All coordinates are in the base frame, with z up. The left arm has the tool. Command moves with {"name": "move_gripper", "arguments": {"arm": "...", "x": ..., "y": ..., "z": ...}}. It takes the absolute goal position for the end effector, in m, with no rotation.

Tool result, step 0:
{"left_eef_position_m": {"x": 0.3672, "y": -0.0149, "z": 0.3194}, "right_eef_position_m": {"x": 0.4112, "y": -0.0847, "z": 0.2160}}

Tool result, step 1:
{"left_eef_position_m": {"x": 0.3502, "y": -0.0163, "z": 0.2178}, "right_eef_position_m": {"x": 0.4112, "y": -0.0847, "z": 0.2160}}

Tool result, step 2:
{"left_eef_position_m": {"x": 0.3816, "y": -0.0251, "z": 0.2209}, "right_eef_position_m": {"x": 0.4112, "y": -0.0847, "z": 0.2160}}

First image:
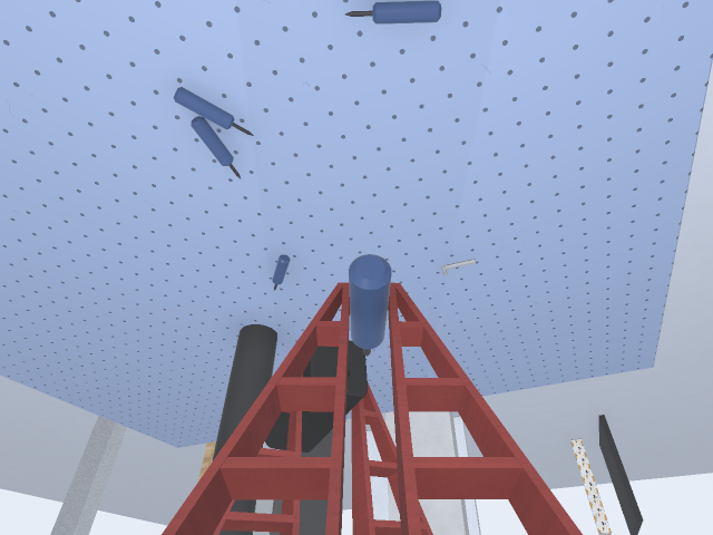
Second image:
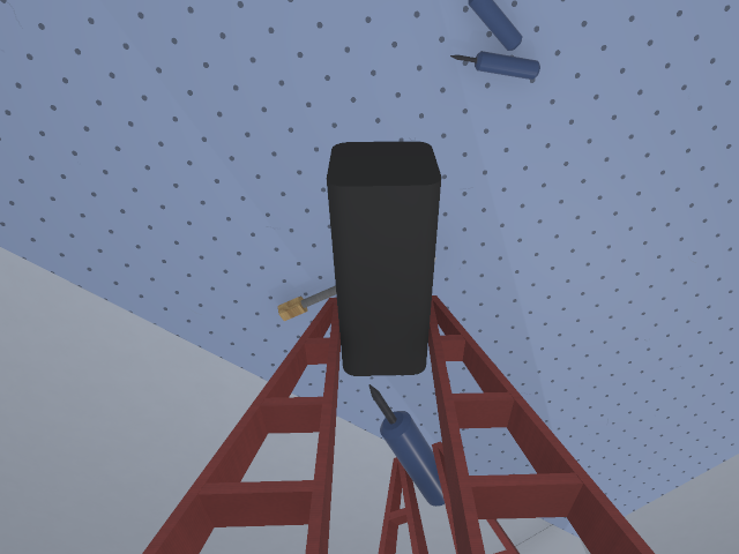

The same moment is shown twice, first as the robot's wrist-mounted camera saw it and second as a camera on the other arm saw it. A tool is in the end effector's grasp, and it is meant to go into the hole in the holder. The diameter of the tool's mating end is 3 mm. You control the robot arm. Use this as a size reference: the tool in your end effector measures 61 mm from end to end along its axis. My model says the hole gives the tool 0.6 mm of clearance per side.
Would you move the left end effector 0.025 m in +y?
{"name": "move_gripper", "arguments": {"arm": "left", "x": 0.3816, "y": -0.0001, "z": 0.2209}}
